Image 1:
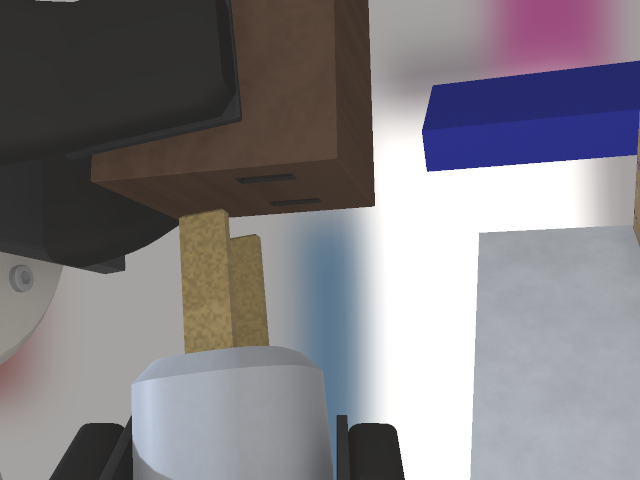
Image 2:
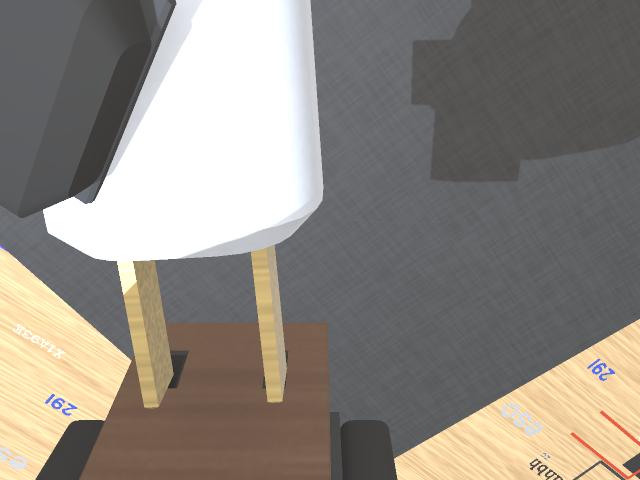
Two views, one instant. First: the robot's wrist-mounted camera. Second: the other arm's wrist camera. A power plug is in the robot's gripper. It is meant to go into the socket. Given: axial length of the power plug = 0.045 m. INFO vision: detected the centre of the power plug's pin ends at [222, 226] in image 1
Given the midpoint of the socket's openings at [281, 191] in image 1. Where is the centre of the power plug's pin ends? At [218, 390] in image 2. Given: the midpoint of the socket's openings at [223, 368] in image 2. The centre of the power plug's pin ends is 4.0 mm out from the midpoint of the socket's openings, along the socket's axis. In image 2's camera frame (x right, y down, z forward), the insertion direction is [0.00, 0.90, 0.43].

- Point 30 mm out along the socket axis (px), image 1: [282, 419]
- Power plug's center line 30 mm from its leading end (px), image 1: [236, 450]
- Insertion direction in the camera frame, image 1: [-0.02, -0.98, 0.19]
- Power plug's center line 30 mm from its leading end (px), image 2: [178, 106]
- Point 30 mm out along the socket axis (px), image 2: [204, 129]
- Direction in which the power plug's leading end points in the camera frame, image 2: [0.07, 0.94, 0.33]
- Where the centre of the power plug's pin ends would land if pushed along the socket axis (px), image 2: [221, 419]
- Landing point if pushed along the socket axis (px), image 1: [222, 198]
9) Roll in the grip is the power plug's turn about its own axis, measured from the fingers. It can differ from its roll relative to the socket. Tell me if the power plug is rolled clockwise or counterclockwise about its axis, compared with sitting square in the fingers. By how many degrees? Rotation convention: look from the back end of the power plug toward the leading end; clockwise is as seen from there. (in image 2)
Counterclockwise, 13°
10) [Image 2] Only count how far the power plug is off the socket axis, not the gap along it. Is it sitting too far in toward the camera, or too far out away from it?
Too far in toward the camera
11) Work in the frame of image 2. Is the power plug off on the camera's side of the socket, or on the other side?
the camera's side
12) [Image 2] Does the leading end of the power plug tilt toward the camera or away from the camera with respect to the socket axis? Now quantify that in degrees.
Toward, 7°
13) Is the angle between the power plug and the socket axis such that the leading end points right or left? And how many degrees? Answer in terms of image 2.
Right, 3°
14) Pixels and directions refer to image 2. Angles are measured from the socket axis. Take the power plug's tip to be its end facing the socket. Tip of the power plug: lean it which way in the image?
Left
